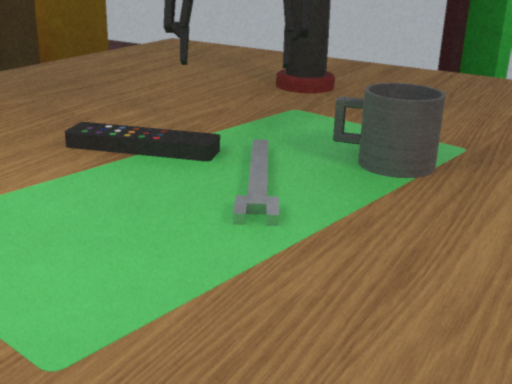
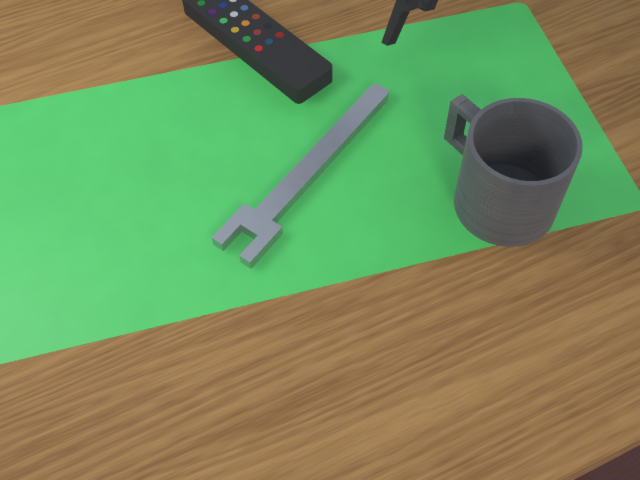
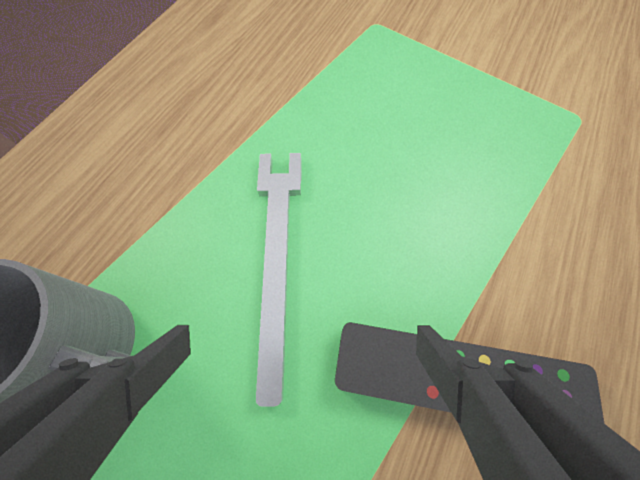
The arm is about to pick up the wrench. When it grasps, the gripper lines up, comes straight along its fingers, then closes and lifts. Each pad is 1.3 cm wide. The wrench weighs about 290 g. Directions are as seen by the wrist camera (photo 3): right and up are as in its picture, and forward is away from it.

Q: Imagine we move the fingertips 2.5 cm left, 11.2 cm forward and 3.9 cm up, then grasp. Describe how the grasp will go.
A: It's held firmly, and lifts cleanly.
